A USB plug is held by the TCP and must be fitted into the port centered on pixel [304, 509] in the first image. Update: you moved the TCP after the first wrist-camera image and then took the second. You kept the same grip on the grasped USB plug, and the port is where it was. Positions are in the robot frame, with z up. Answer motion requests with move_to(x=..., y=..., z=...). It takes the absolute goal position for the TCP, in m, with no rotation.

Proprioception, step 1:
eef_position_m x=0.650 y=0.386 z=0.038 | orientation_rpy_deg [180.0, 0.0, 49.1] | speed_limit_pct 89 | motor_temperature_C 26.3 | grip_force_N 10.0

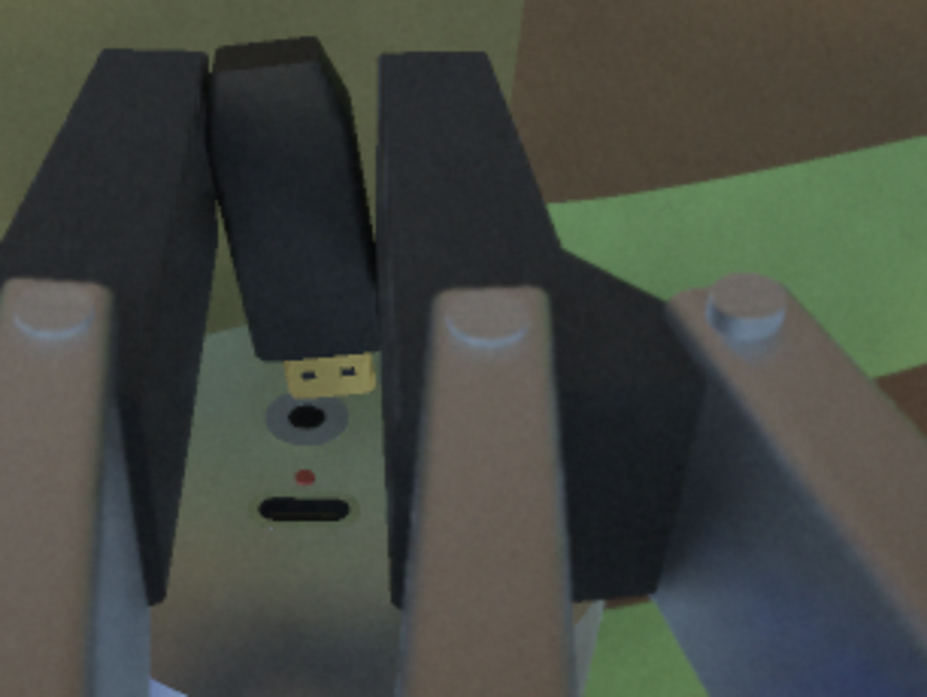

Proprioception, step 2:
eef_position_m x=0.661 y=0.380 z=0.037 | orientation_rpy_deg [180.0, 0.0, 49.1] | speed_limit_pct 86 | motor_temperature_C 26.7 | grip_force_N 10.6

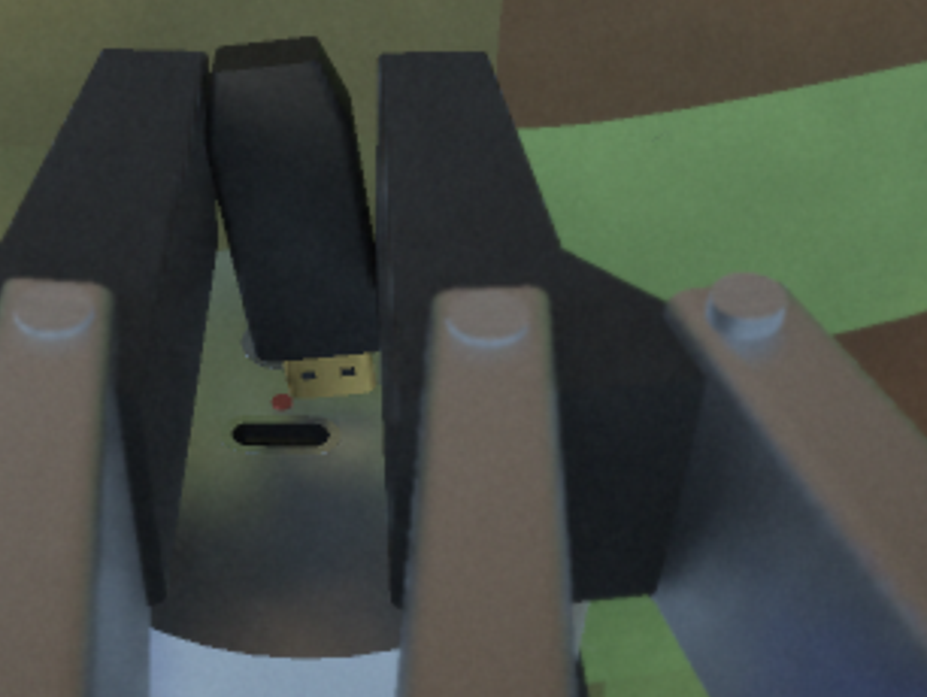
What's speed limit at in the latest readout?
86%
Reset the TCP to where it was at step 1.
move_to(x=0.650, y=0.386, z=0.038)
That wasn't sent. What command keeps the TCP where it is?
move_to(x=0.661, y=0.380, z=0.037)
